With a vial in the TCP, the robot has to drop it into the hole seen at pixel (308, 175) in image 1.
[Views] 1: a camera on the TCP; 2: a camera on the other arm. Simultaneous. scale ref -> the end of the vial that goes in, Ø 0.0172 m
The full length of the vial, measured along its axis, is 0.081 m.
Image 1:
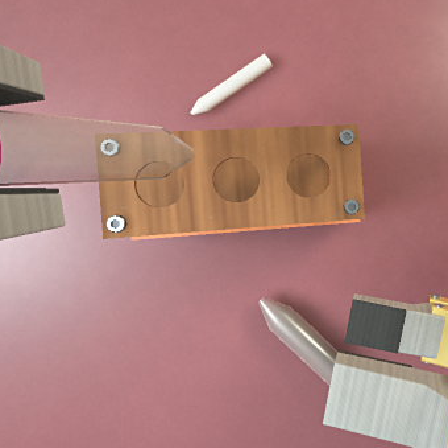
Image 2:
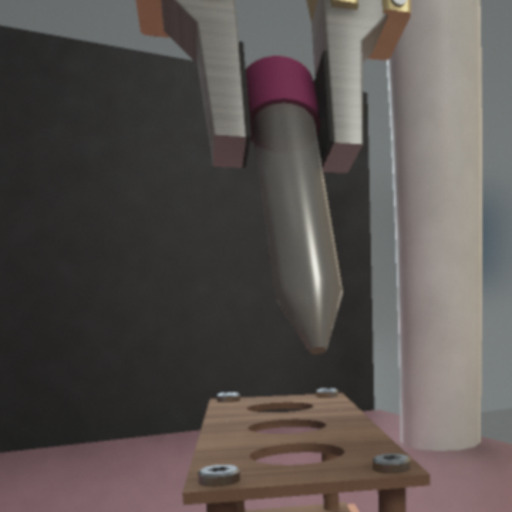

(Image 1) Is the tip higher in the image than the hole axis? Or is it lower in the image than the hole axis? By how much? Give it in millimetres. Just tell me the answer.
Higher, 6 mm
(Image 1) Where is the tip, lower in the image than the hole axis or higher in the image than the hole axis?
Higher
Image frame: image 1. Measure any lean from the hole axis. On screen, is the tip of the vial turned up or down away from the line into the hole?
up
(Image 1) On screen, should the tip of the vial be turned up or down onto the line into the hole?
down
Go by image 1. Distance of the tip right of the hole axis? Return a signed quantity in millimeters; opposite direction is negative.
-43
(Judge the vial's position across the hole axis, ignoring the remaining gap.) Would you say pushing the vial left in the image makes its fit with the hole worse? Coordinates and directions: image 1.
Yes
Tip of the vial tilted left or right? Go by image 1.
Right
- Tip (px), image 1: [190, 153]
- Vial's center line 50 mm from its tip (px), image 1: [50, 149]
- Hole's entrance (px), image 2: [297, 453]
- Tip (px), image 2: [318, 350]
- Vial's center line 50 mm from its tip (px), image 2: [292, 181]
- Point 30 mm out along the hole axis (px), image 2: [289, 295]
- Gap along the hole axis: 17 mm
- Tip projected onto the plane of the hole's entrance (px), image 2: [320, 414]
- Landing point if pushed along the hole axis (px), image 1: [199, 158]
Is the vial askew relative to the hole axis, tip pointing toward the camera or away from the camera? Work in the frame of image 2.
Toward
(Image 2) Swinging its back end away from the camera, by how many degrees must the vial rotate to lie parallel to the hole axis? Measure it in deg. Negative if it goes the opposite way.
-28
